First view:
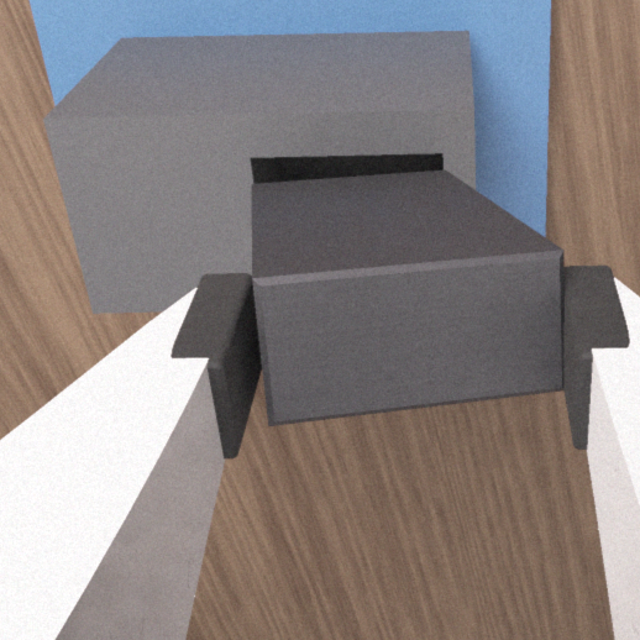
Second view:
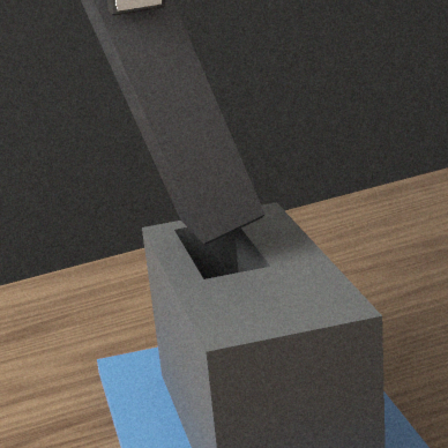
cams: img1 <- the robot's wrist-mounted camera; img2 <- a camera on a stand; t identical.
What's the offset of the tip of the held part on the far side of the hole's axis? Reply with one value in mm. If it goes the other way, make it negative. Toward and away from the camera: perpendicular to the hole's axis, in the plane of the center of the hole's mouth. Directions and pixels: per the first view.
1.3
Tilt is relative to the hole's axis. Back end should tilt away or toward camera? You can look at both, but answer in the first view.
away
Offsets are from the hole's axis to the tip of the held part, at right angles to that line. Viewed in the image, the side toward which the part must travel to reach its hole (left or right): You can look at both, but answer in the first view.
Left
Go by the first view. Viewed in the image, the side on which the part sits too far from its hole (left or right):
Right
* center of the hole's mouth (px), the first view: (350, 199)
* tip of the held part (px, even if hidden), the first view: (353, 223)
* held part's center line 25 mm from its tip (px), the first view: (366, 246)
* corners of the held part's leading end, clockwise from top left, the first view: (256, 187), (441, 173), (445, 256), (265, 273)
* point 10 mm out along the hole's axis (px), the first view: (346, 219)
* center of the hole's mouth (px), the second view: (219, 246)
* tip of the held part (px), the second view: (221, 219)
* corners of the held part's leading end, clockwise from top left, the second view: (184, 221), (233, 198), (262, 217), (206, 244)
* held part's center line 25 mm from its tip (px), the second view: (188, 146)
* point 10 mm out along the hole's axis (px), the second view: (216, 217)
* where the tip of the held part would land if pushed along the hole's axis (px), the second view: (223, 244)
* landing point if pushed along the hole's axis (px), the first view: (356, 205)
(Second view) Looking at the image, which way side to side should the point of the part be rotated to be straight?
Left
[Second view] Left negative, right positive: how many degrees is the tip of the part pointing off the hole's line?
18°
